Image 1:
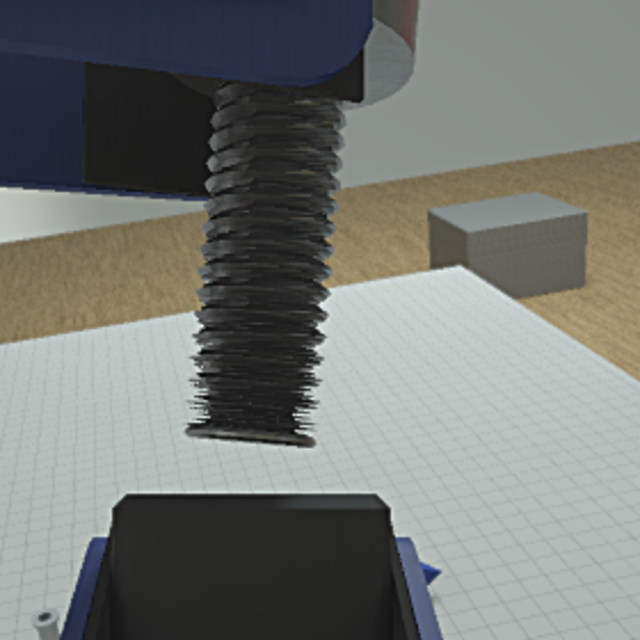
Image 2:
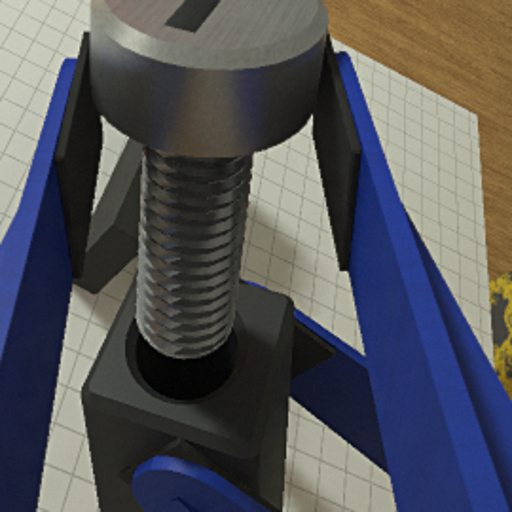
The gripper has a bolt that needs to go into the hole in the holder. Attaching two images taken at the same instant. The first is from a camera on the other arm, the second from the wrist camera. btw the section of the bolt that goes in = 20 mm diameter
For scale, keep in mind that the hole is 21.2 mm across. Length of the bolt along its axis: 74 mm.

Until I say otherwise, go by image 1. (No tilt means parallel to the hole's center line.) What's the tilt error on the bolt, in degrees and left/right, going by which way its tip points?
5° left

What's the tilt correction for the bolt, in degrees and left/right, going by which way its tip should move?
5° right

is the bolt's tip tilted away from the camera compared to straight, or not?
yes

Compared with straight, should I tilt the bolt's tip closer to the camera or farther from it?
Closer to the camera.
